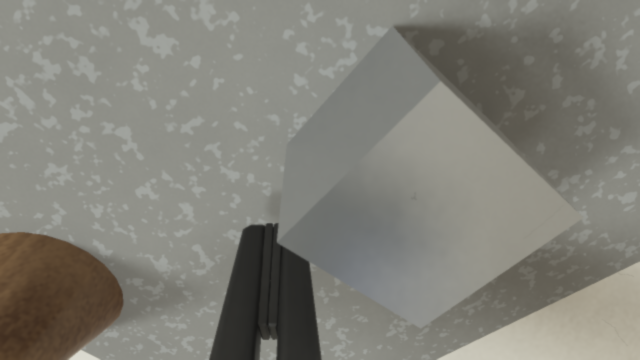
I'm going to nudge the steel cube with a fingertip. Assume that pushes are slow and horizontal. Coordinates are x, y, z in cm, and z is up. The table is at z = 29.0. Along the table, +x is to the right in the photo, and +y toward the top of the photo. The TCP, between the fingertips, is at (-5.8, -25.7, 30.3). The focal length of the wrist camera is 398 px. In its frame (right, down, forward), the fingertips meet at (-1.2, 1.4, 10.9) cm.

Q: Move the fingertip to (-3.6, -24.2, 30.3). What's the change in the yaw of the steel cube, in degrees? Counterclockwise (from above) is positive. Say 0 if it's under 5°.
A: 0

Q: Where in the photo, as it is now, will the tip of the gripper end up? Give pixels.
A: (357, 183)

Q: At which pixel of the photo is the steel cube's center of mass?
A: (406, 174)

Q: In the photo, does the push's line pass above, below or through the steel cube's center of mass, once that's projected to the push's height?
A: Through it
